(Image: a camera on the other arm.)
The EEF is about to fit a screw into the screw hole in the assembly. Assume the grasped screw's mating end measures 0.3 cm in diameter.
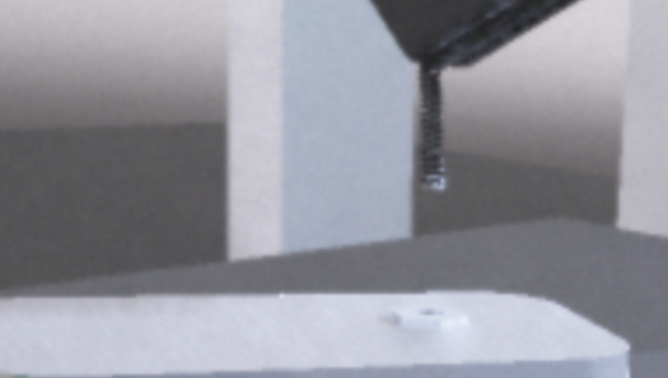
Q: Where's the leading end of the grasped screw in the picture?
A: [432, 186]
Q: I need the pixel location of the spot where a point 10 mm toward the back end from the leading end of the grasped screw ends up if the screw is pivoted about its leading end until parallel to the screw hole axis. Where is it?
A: [434, 100]
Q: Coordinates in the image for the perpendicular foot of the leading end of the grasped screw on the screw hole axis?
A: [432, 186]
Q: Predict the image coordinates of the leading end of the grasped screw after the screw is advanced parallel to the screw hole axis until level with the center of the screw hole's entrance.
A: [429, 312]
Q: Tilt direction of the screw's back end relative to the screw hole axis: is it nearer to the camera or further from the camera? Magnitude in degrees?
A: Unclear from this view: probably between 9° nearer and 25° further. A closer look or another angle would help.
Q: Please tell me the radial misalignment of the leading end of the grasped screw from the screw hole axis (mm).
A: 0.1 mm
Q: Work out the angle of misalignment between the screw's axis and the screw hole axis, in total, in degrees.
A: 3°
